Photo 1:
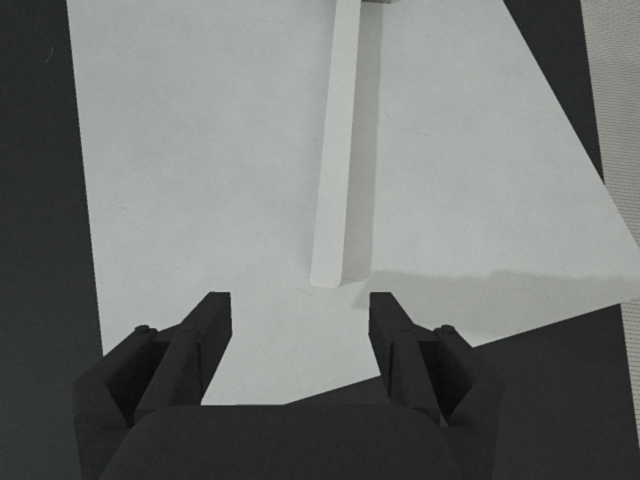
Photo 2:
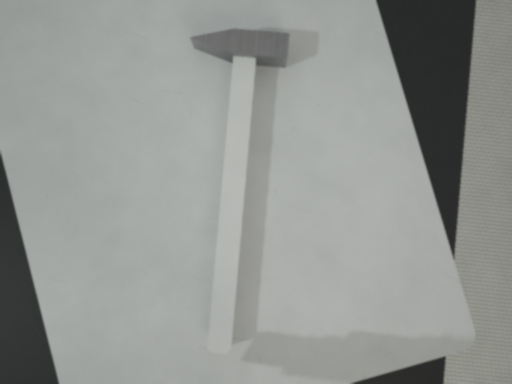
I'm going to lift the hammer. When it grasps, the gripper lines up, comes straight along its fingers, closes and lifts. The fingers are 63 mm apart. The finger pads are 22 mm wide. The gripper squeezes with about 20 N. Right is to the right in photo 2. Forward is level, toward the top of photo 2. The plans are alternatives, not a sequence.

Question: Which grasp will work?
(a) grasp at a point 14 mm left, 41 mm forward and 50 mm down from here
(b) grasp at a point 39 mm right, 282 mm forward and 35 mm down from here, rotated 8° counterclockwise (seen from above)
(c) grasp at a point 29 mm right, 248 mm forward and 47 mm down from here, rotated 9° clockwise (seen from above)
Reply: (c)
